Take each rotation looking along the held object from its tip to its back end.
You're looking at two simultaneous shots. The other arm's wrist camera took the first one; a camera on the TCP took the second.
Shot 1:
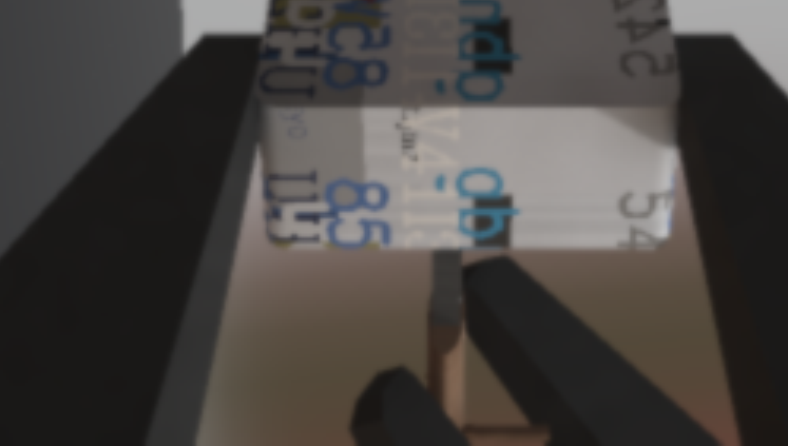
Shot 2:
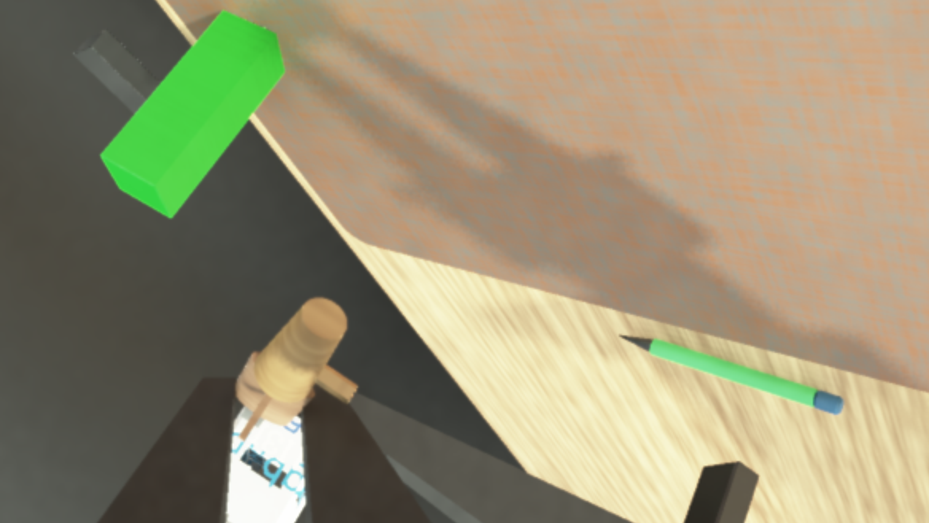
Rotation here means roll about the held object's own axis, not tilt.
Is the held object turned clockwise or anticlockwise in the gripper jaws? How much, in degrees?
31° anticlockwise
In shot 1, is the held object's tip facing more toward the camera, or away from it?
toward
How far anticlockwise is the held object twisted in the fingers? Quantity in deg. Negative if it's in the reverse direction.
31
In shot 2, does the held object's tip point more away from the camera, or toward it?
away
